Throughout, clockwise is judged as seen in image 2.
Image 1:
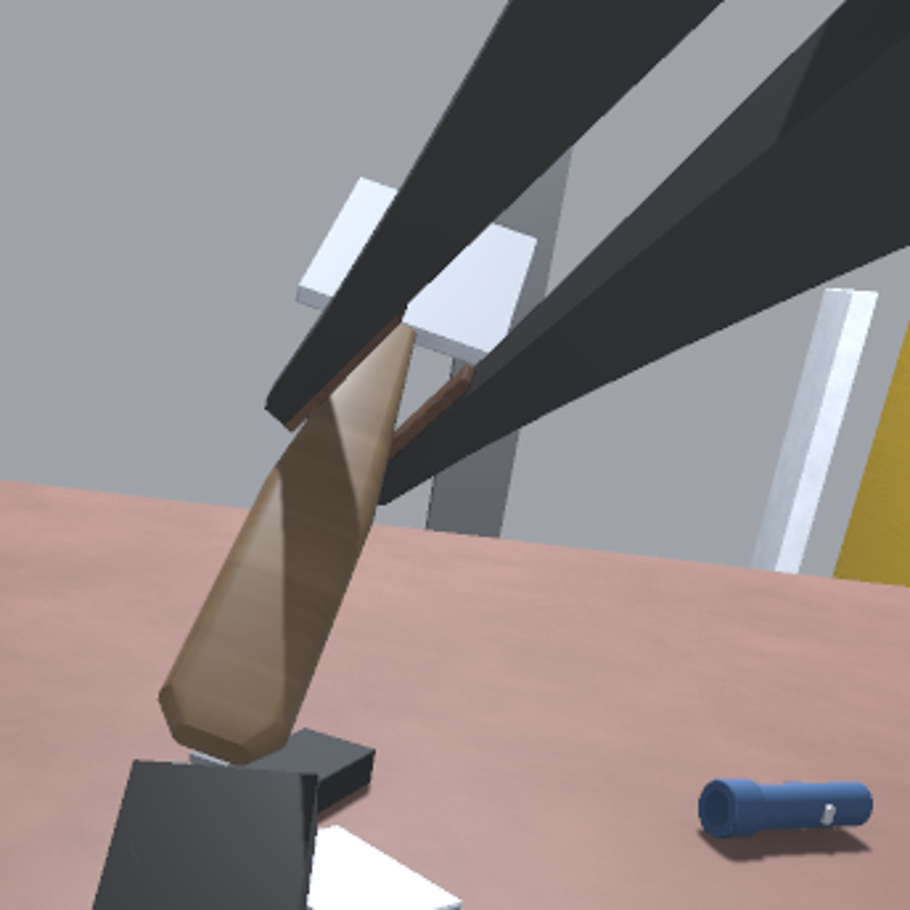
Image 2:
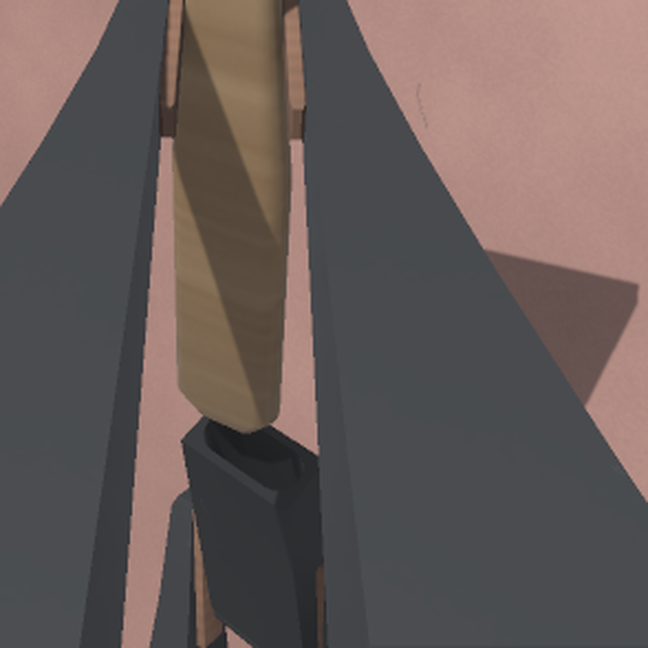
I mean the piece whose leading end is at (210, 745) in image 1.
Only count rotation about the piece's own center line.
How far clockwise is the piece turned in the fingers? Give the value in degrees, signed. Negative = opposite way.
+25

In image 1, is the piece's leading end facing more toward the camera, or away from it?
Toward
